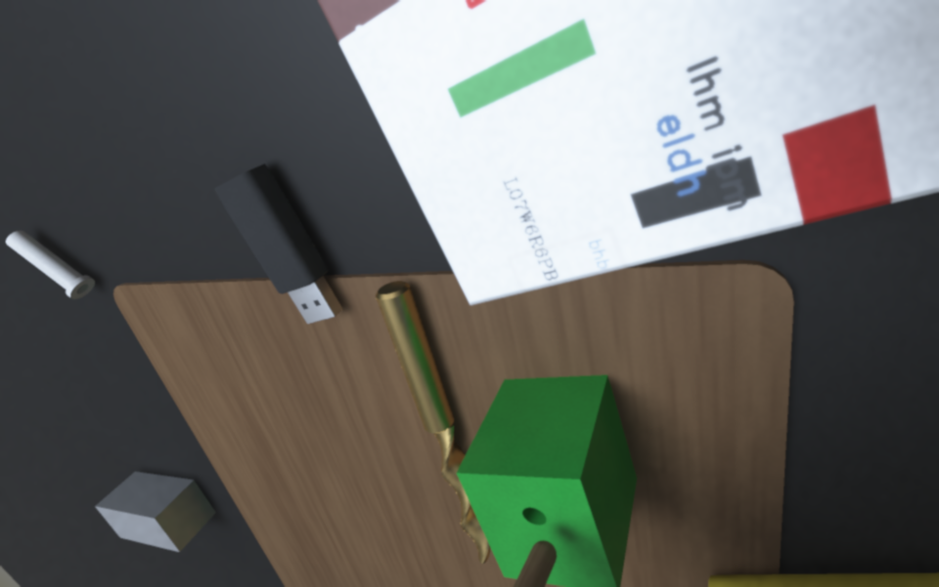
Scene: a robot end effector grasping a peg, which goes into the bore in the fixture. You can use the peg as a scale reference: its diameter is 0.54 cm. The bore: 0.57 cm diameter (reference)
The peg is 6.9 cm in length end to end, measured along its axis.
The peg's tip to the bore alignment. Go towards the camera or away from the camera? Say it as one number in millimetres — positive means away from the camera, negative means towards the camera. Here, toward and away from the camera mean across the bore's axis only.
0.6
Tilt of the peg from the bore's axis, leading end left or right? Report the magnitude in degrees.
7 deg right
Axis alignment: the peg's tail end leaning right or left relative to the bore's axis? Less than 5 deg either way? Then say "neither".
left
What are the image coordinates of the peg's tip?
(548, 544)
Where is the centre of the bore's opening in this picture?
(534, 516)
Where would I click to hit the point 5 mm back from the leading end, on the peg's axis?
(539, 563)
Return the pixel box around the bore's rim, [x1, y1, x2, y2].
[522, 507, 546, 525]
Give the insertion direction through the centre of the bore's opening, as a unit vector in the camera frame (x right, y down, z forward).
[0.37, -0.49, 0.79]
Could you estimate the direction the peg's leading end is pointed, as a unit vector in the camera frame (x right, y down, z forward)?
[0.47, -0.41, 0.78]
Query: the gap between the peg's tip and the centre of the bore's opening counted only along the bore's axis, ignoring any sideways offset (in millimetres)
5.6
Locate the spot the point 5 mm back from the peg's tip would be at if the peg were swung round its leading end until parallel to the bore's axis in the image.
(542, 565)
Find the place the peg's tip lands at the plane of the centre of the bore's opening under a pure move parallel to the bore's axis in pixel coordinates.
(554, 522)
